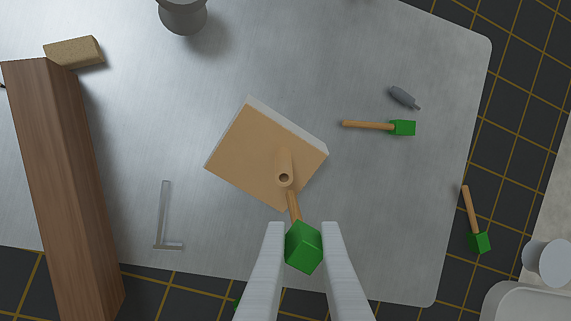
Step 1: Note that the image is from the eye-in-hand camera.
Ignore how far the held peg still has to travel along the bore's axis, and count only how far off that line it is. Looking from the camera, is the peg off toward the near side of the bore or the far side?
Far side

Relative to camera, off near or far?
Far

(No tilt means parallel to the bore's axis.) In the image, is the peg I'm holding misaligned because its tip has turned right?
No

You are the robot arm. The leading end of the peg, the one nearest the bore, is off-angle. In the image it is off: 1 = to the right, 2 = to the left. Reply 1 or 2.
2
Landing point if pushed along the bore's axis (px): (289, 180)

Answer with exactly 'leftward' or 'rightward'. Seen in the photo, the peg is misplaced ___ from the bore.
rightward

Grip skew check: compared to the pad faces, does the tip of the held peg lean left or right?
Left

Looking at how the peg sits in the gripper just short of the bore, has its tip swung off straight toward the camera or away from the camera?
Its tip has swung 4° away from the camera.

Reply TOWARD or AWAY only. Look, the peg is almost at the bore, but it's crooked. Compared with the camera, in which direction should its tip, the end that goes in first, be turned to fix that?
TOWARD
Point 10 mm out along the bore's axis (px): (284, 184)
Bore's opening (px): (283, 178)
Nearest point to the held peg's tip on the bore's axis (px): (284, 191)
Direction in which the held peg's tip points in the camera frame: [-0.10, -0.30, 0.95]
